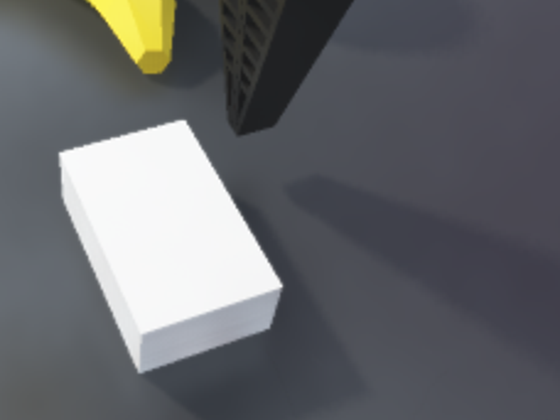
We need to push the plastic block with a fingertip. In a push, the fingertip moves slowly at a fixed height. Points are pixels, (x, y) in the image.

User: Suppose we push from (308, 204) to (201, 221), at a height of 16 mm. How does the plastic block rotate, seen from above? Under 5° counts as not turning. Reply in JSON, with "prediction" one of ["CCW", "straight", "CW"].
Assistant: {"prediction": "straight"}

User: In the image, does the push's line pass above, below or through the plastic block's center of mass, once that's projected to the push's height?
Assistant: Through it

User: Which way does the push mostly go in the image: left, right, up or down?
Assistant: left
